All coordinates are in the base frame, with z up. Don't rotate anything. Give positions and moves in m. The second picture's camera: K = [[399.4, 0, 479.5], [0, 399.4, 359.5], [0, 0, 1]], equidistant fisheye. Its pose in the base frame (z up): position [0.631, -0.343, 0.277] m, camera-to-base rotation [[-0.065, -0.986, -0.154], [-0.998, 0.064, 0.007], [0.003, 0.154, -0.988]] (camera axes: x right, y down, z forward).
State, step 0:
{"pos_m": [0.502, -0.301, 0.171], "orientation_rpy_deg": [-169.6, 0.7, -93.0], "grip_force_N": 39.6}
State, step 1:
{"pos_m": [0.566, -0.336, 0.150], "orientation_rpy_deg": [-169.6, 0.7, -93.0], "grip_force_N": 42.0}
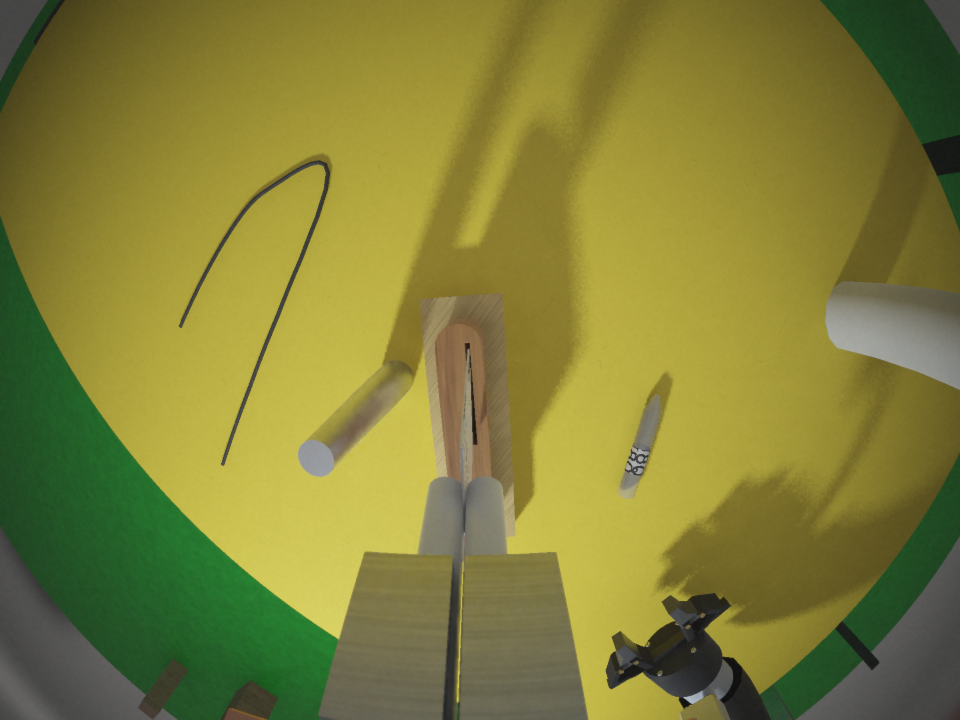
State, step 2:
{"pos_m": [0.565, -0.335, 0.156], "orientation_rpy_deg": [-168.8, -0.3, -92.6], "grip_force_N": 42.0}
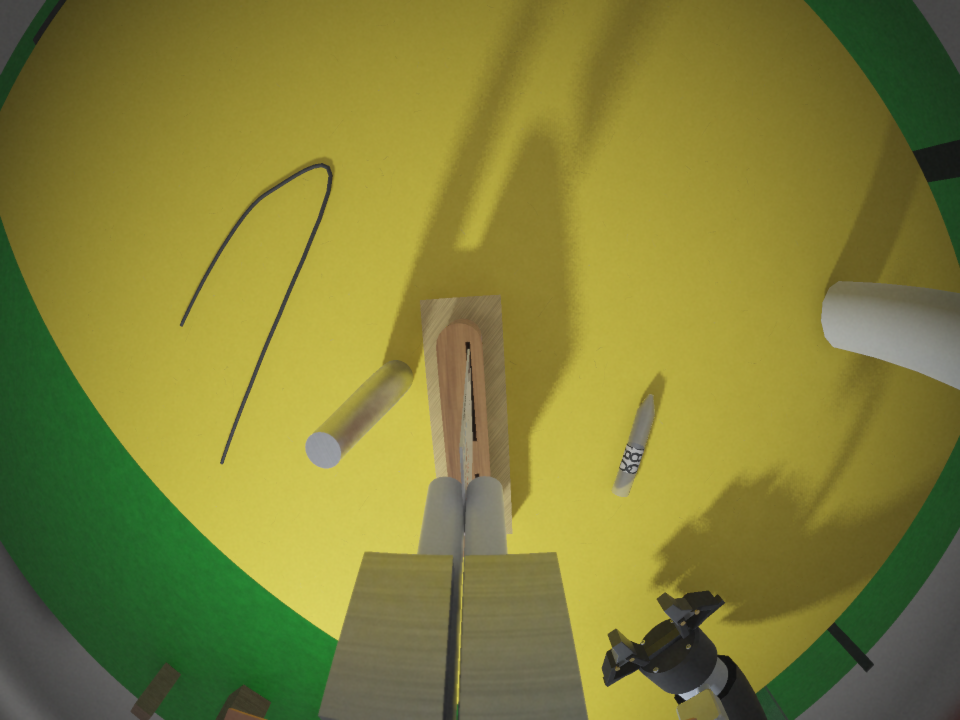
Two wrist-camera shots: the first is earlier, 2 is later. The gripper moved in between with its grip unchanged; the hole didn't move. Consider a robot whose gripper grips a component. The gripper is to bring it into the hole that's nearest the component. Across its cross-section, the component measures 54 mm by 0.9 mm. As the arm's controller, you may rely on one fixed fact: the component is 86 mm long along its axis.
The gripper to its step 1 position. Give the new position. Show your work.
Now at [0.565, -0.335, 0.156]
Move by [0.001, -0.001, -0.006]
x: 0.565 + 0.001 = 0.566
y: -0.335 - 0.001 = -0.336
z: 0.156 - 0.006 = 0.150
So: [0.566, -0.336, 0.150]
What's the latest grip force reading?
42.0 N
